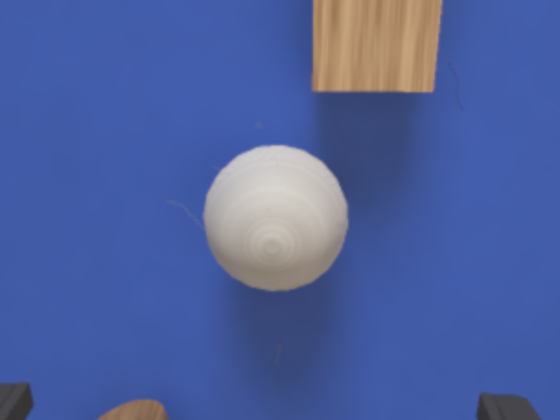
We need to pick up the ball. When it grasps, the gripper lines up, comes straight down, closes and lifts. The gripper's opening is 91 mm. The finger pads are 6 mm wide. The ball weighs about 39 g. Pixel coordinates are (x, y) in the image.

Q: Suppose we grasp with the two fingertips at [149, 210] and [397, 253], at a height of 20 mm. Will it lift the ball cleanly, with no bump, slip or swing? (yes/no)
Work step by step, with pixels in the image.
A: Way in: clear.
The fingers overlap it by 29 mm from their tips.
Width at the pads: 49 mm
Once gripped, the pads press on it about 10° from head-on.
Weight: about 39 g
Center of mass: [275, 219], 7 mm horizontally from the middle of where it's gripped
The pads can hold that.
Answer: yes
